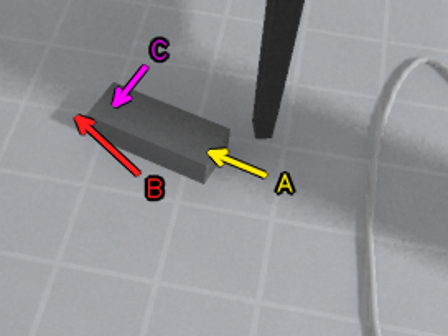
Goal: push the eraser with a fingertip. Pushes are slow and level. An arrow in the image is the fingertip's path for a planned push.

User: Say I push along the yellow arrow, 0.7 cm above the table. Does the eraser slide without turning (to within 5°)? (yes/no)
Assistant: yes

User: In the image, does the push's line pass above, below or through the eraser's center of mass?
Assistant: Through it

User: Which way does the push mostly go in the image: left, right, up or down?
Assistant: left

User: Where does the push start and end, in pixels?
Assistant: From (264, 174) to (210, 152)
